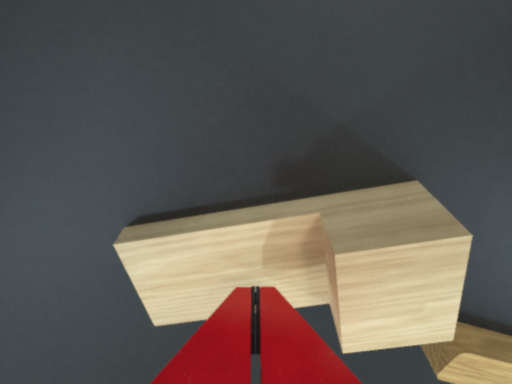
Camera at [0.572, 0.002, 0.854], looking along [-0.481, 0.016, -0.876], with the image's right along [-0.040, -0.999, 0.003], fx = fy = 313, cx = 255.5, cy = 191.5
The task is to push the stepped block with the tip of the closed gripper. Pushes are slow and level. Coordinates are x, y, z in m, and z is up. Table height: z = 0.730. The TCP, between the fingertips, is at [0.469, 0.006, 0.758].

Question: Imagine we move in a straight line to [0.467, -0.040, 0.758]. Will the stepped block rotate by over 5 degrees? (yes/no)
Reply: no
